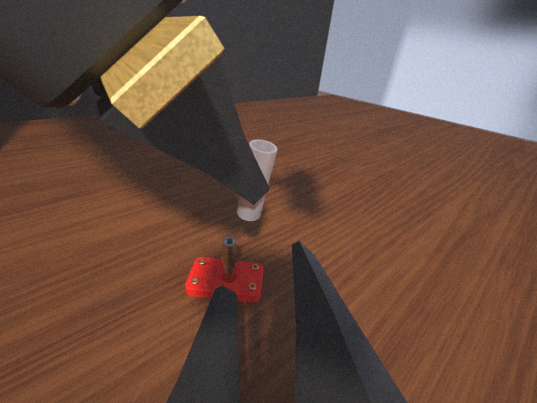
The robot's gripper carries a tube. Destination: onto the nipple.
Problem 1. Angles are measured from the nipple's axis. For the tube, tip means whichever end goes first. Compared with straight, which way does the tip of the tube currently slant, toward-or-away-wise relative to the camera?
Away from the camera

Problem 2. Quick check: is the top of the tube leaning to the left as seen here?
No.

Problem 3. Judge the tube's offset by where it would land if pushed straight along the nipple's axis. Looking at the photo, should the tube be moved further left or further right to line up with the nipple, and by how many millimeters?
Further left, 10 mm

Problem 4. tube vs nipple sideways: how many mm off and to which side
10 mm, right
